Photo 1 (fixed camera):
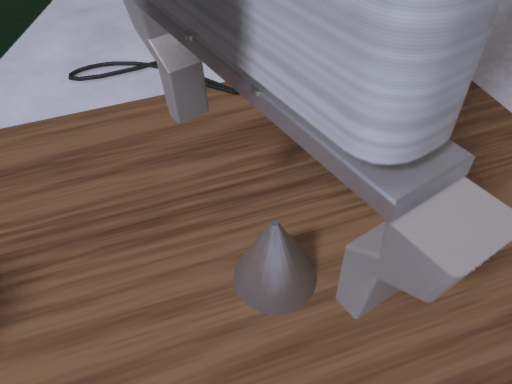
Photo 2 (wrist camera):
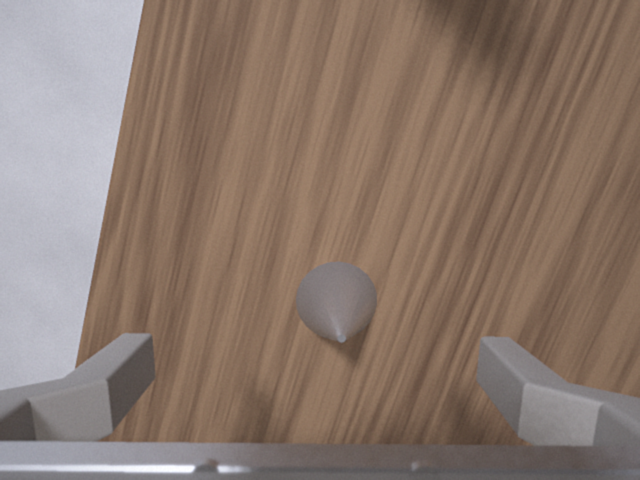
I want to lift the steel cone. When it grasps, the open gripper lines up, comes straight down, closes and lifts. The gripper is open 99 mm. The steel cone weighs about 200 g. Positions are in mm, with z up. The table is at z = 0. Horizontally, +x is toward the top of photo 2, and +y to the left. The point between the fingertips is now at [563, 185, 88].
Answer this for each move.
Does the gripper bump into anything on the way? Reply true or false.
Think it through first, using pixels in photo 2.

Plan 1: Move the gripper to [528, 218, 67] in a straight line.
Path of the gripper's tip: [316, 358] to [229, 415]
Height above the table: 88 mm to 67 mm
Nothing is in the way.
Answer: false
